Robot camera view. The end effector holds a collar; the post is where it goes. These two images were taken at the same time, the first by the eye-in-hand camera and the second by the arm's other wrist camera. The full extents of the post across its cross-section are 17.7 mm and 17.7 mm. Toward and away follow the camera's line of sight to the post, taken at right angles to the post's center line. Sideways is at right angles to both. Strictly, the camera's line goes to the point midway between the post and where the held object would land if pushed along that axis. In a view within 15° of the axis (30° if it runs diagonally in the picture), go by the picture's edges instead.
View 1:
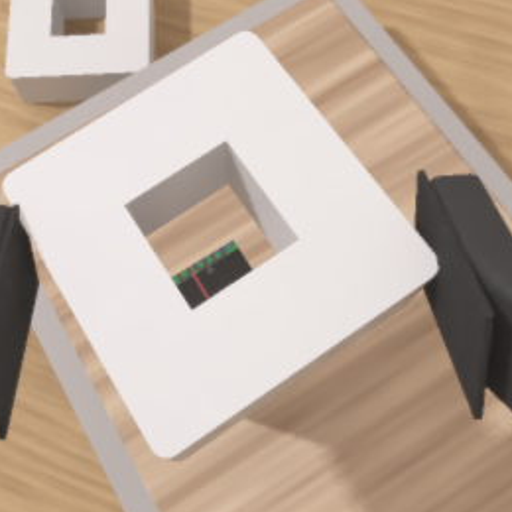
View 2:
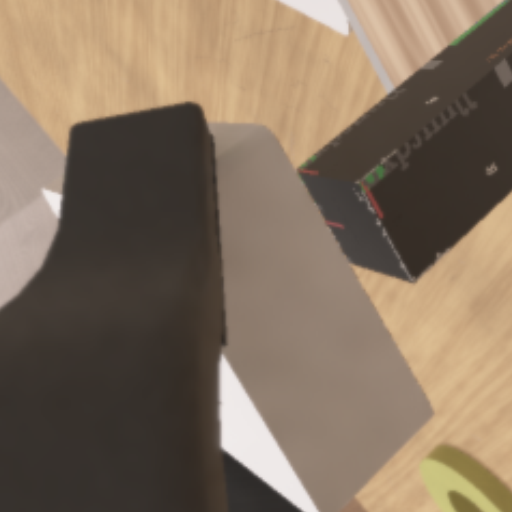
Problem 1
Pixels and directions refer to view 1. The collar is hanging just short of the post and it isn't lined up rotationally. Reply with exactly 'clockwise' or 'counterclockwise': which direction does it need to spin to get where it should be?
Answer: clockwise

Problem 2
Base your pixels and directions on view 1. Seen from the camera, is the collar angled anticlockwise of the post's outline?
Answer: Yes

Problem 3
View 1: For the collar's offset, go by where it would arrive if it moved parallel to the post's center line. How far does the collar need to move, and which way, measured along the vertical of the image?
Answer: 6 mm toward the bottom

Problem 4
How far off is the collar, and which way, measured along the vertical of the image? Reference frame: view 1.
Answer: 6 mm toward the top

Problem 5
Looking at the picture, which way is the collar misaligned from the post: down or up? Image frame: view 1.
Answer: Up

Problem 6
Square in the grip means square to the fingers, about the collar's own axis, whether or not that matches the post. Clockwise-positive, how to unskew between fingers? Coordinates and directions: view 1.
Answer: +30°
